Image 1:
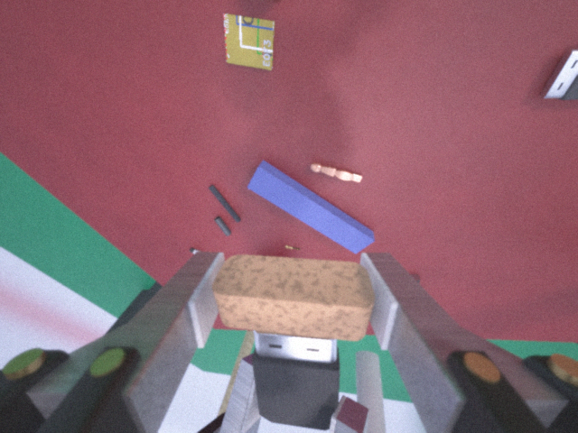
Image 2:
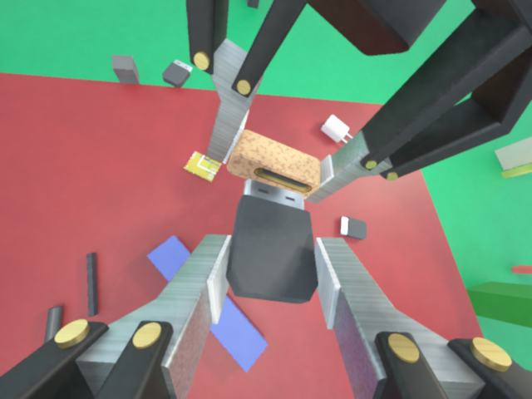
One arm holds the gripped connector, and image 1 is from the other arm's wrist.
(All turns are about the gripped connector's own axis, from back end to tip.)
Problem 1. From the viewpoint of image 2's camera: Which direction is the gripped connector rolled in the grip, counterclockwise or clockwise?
Clockwise

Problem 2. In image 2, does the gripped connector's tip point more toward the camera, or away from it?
Away
